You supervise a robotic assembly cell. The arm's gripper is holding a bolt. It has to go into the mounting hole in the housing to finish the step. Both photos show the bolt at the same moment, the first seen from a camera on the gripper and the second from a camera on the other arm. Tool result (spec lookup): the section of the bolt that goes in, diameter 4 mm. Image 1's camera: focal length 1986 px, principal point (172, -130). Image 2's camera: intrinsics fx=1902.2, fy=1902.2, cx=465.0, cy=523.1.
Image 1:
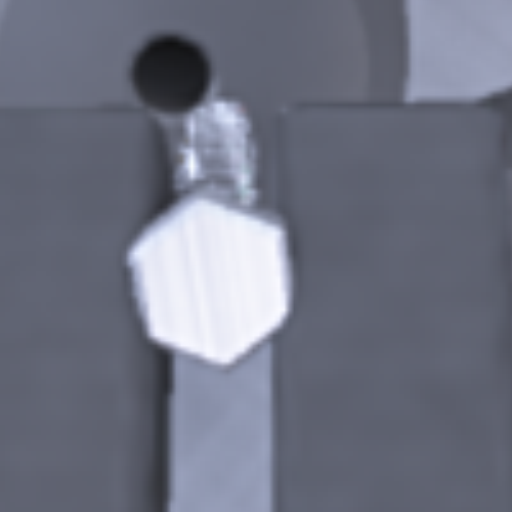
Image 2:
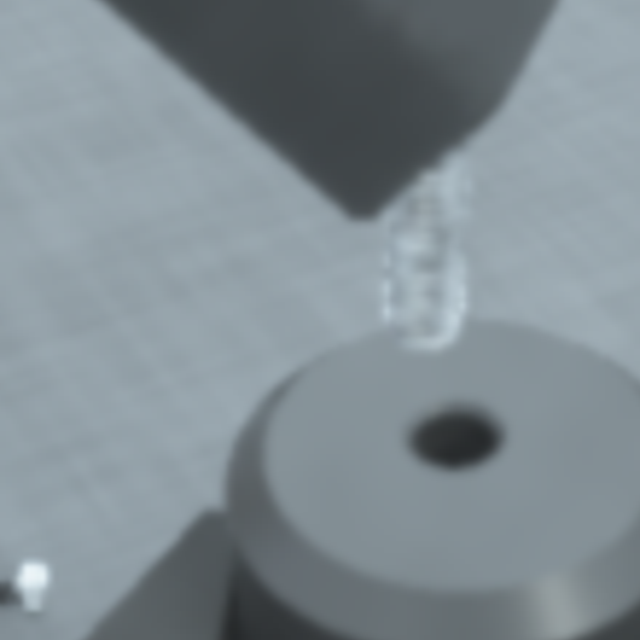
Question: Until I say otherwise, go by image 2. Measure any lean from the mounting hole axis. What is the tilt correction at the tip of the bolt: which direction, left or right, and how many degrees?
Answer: Right, 3°

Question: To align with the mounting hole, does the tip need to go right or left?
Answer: Right

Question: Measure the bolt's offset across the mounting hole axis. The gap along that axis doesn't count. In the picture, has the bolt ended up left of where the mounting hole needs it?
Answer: Yes

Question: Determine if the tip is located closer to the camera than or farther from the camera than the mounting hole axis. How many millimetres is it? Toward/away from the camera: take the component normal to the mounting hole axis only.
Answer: 3.6 mm closer

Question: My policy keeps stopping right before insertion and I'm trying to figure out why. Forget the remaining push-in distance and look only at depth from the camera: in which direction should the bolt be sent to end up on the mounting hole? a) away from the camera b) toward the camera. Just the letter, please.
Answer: a

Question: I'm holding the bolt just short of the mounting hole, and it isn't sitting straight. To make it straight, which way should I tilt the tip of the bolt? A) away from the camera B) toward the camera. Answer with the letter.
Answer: B

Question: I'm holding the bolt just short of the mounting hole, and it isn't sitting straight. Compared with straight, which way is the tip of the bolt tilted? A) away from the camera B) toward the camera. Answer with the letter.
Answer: A
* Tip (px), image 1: (219, 135)
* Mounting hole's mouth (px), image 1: (170, 77)
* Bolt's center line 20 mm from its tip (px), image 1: (215, 225)
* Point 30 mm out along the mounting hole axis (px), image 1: (98, 243)
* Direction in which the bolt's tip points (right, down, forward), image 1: [0.03, -0.07, 1.00]
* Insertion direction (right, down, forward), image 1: [0.11, -0.15, 0.98]
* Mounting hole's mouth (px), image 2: (454, 434)
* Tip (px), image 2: (422, 325)
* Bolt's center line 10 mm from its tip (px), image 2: (429, 178)
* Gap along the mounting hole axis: 11.2 mm
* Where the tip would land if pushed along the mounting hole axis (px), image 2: (426, 478)
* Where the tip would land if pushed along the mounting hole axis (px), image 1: (235, 83)
